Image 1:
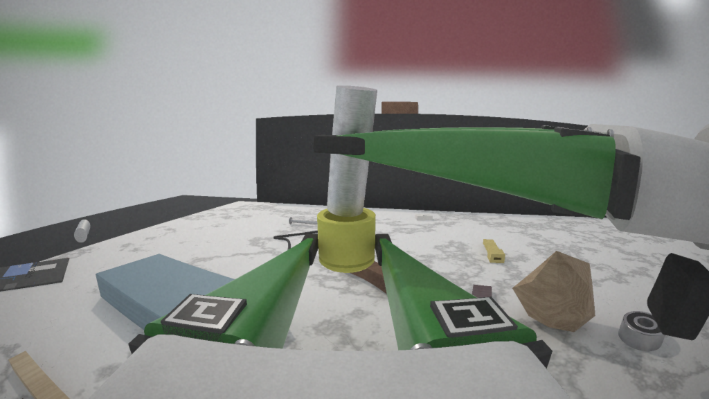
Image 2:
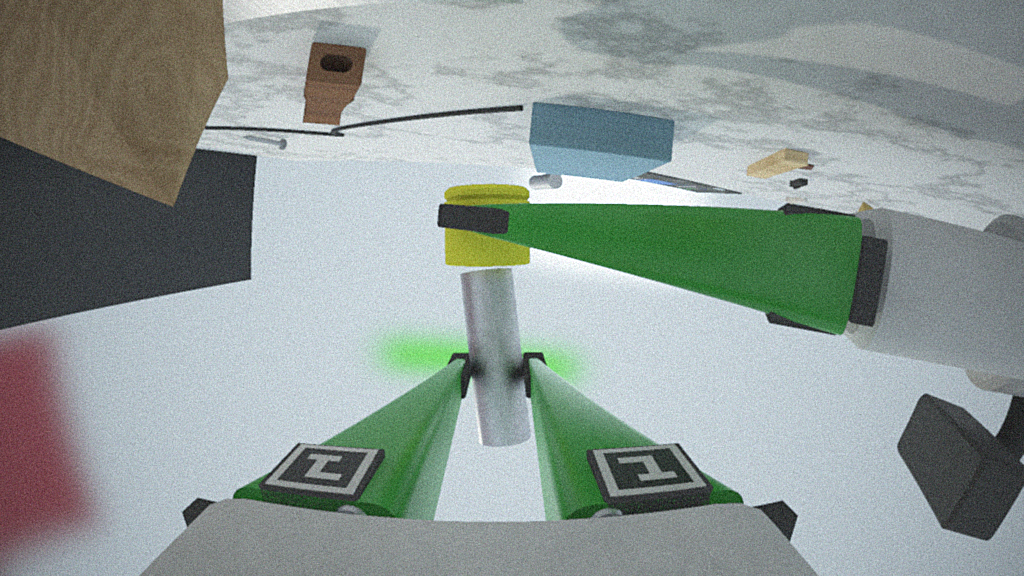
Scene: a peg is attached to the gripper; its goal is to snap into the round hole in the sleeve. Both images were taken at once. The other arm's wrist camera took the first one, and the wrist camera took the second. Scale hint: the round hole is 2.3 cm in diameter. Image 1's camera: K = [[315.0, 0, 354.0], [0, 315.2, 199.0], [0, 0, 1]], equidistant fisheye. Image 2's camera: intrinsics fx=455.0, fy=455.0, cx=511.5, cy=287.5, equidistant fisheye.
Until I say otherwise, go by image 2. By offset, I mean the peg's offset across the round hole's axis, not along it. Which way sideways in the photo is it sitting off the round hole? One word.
left

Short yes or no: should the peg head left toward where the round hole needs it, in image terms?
No

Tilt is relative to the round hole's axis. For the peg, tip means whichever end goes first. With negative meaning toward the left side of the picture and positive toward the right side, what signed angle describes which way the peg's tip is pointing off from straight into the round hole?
-5°

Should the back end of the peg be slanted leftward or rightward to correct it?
It should be slanted leftward.

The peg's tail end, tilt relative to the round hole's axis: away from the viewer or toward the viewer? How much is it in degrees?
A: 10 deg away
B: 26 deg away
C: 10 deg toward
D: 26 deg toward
C

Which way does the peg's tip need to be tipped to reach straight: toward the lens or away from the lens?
Toward the lens, by 10°.

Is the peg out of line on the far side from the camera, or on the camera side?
On the far side from the camera, 1.2 mm.
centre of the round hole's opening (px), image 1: [346, 214]
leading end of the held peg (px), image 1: [345, 208]
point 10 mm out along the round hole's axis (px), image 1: [346, 196]
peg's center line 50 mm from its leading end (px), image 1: [354, 115]
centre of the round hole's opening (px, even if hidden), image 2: [487, 263]
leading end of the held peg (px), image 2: [486, 271]
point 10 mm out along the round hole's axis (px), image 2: [488, 290]
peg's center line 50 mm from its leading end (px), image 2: [501, 404]
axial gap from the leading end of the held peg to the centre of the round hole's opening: 3.0 mm
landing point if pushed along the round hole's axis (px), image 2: [486, 263]
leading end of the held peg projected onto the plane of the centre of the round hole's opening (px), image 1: [345, 213]
